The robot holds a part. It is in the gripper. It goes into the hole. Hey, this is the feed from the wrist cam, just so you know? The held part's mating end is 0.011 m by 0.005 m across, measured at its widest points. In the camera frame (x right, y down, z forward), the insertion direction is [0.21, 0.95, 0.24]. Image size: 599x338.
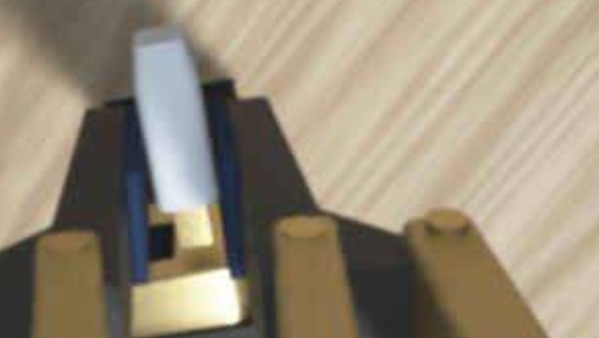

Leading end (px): (195, 231)
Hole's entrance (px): (156, 242)
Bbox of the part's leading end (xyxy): [178, 214, 213, 250]
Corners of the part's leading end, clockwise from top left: (178, 219), (210, 214), (213, 244), (180, 250)
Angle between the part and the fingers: 94°
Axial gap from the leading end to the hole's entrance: 3.8 mm
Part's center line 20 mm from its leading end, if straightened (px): (169, 111)
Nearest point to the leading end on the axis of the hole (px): (152, 221)
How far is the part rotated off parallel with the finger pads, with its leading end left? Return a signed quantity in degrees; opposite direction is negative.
-6
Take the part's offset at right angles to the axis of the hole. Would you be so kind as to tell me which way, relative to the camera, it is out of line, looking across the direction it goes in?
Toward the camera
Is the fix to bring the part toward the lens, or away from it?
Away from the lens, 6.4 mm.
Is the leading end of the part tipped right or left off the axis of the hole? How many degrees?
2° left
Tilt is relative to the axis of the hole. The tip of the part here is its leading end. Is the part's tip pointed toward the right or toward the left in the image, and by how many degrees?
Toward the left, 2°
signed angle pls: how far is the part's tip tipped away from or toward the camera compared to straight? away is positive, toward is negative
-4°
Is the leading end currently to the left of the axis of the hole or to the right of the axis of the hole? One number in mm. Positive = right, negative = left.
+6.3
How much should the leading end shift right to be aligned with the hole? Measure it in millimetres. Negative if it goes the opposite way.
-6.3
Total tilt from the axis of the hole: 4°
